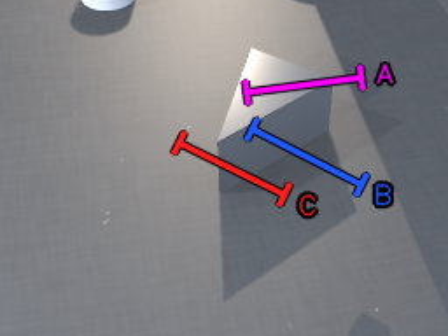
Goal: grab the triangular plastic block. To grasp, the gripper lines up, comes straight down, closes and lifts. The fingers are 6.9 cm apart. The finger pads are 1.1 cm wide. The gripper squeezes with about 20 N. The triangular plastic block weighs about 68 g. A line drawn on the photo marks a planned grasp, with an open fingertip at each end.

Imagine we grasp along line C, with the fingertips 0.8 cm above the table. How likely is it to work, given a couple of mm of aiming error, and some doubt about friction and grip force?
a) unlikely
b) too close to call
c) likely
c
